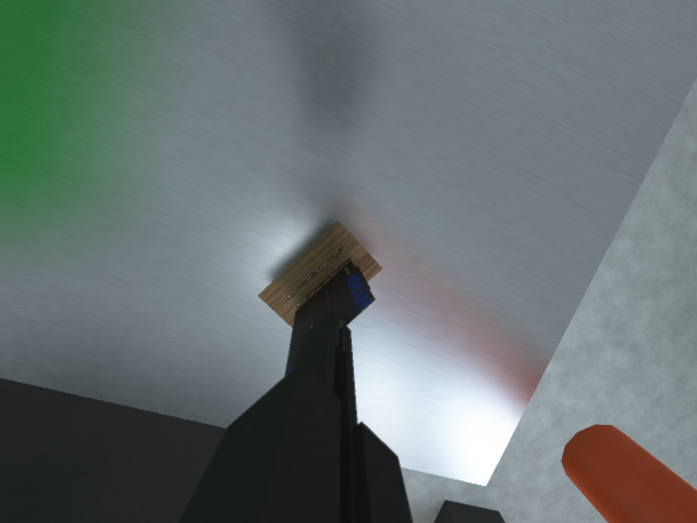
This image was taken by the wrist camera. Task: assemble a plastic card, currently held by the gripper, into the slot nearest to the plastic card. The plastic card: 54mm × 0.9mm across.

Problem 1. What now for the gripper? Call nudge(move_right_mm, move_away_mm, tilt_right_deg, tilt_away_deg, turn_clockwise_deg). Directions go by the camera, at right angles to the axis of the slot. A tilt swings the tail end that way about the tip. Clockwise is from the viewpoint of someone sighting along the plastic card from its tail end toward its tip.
nudge(0.0, 0.0, -1, 1, 0)
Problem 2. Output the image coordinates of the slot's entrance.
(323, 282)
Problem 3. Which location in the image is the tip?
(323, 286)
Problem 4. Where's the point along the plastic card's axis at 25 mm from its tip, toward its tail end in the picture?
(324, 297)
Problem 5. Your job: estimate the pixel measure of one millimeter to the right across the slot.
1.4
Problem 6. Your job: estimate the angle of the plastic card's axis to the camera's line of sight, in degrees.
16 deg
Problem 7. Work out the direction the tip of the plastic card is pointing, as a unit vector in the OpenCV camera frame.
[-0.09, -0.19, 0.98]
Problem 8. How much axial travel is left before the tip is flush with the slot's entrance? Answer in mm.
Hard to tell from this far: roughly 0 to 24 mm. A closer look would help.
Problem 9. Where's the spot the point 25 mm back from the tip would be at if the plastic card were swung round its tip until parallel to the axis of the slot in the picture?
(324, 297)
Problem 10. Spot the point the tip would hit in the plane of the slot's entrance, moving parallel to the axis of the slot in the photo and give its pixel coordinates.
(323, 282)
